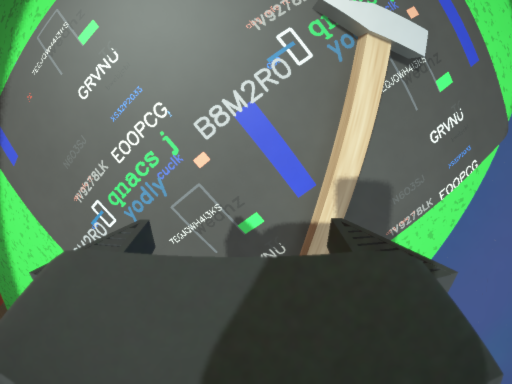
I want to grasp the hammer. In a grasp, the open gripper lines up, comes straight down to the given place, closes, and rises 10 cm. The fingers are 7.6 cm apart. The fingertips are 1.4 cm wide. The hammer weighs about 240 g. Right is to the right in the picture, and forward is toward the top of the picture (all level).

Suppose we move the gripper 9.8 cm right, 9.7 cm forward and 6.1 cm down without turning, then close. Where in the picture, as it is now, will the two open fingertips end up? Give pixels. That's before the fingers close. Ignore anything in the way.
(342, 32) and (437, 55)

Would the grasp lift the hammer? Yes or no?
No
